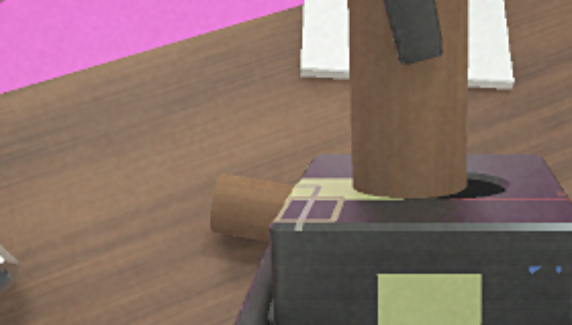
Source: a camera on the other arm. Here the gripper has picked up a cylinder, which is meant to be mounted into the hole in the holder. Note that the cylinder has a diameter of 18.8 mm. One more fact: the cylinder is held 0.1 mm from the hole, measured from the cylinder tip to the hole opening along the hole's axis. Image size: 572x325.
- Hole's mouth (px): [448, 184]
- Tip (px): [409, 185]
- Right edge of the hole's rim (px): [505, 184]
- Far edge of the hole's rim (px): [447, 172]
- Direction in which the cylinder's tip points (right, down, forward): [0.00, 0.95, 0.31]
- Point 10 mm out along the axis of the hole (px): [448, 124]
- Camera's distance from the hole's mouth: 14.9 cm
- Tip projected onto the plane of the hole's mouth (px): [409, 186]
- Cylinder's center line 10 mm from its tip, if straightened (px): [409, 124]
